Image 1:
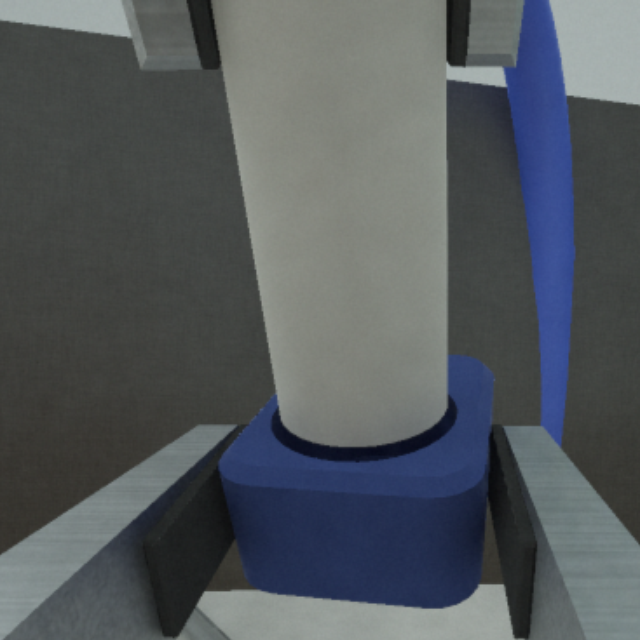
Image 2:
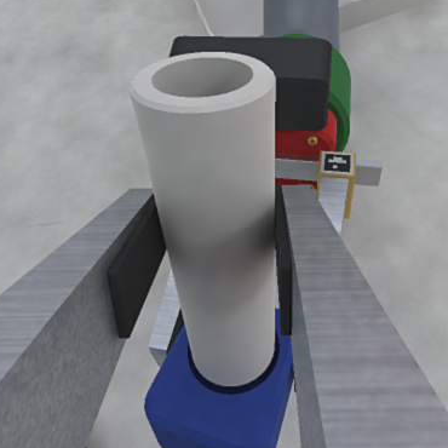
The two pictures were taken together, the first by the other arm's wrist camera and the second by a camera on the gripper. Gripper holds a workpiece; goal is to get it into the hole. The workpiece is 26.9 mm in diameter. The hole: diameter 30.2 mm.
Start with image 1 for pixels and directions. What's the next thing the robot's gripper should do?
It's lined up and straight, so push it straight in.

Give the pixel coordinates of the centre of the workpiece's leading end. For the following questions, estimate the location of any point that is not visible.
(364, 403)

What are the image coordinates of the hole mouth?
(365, 411)

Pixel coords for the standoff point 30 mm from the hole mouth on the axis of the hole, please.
(349, 219)

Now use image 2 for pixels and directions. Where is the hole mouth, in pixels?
(233, 346)

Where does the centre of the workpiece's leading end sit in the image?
(233, 343)

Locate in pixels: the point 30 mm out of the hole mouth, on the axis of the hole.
(227, 289)

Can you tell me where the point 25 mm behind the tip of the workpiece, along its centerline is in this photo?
(228, 296)

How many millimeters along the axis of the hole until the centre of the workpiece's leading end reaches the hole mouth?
1.5 mm

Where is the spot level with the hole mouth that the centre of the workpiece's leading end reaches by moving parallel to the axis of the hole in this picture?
(233, 346)

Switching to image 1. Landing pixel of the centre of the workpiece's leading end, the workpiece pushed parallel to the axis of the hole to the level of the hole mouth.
(365, 411)
